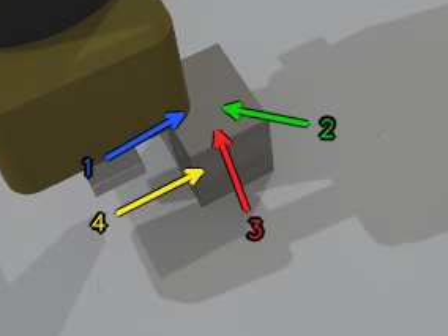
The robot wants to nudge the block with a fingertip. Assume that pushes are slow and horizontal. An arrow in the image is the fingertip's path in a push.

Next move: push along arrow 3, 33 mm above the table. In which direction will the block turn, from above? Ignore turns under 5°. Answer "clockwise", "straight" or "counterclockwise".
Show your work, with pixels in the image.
The push goes from (246, 209) to (217, 132).
In the image, it goes mostly up.
The center of mass is at (210, 125). Projected to the push's height, it's at (206, 104).
The push's line passes through the center of mass.
Pushing up, through the center of mass, slides it with almost no turn.
Answer: straight
